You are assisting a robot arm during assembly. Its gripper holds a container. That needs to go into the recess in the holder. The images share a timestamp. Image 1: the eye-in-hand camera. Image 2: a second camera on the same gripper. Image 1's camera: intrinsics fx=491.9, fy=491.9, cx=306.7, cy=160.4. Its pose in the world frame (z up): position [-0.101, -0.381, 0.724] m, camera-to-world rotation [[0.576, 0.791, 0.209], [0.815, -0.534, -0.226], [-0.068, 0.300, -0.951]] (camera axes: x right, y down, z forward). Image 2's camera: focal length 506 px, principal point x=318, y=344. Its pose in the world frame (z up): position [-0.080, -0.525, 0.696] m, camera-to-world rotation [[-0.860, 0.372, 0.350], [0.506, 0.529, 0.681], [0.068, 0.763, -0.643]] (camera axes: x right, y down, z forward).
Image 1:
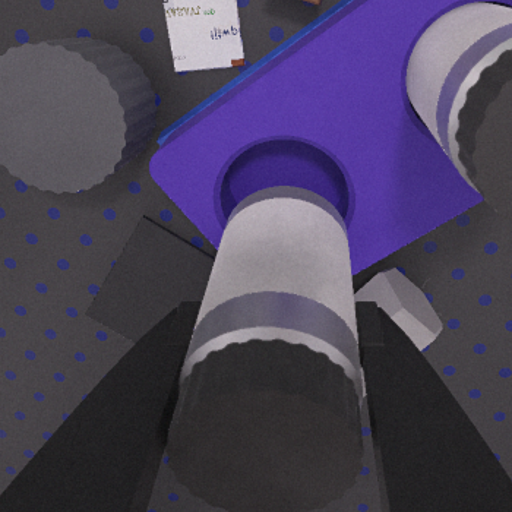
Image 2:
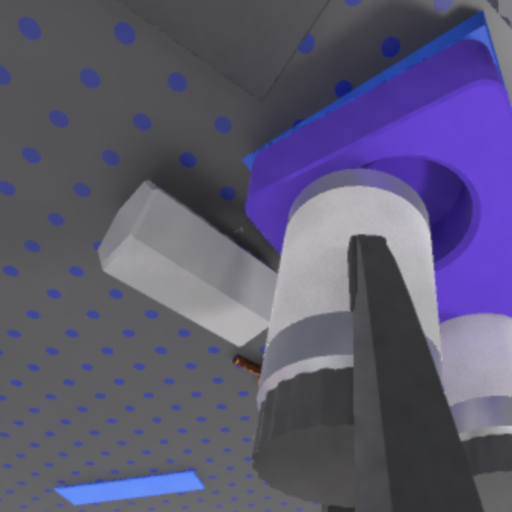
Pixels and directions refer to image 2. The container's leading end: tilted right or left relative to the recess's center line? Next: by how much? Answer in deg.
right, 3 degrees

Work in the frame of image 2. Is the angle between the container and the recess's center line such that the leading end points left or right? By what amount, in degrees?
right, 3 degrees

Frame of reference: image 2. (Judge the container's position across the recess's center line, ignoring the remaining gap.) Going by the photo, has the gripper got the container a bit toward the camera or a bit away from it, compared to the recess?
A bit toward the camera, 2.4 mm.

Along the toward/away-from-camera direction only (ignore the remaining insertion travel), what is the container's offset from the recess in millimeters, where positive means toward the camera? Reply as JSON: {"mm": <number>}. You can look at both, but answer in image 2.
{"mm": 2.4}

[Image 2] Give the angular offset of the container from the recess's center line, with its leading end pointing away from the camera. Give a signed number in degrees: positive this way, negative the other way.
1
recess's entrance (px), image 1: x=284, y=202
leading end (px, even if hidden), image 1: x=286, y=236
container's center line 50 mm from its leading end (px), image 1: x=274, y=354
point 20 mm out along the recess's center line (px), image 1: x=280, y=234
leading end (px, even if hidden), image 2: x=357, y=226
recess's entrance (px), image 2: x=399, y=226
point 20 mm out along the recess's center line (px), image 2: x=404, y=275
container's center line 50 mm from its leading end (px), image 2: x=352, y=366
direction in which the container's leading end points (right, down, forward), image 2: [0.07, -0.79, 0.61]
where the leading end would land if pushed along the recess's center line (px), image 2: x=357, y=224
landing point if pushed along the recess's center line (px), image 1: x=286, y=234

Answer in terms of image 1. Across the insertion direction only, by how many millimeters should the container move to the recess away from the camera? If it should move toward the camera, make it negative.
-12.1 mm

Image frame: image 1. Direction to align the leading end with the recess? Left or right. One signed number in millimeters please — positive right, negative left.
-1.7

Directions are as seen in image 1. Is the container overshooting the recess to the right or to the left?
right
